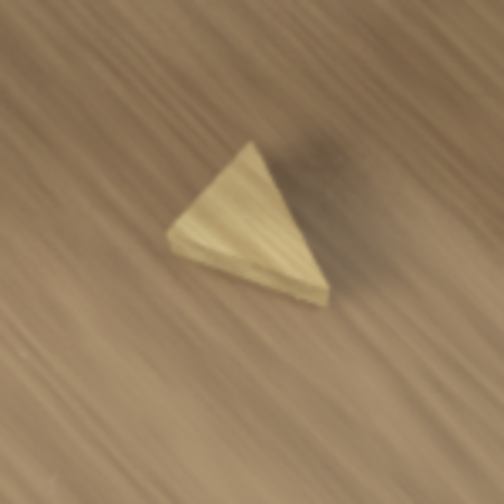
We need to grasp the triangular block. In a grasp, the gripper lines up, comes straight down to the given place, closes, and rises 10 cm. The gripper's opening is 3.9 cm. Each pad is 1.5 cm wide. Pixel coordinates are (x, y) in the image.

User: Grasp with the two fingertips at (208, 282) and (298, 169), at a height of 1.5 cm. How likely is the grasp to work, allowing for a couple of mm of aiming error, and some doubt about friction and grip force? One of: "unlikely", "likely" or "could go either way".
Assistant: likely
